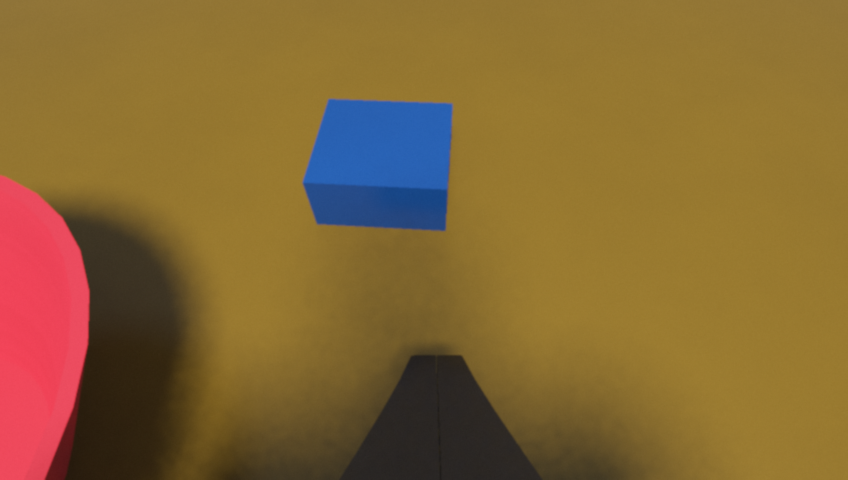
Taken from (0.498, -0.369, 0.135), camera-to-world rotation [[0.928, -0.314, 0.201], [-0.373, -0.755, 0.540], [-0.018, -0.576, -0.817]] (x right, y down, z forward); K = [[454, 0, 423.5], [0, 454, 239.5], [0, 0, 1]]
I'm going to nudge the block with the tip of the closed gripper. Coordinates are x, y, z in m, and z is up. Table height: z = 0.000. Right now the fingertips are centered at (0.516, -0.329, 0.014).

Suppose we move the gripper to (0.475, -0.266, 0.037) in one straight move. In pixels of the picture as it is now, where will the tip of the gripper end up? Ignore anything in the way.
(222, 190)

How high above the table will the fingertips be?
0.037 m

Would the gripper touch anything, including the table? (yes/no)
no
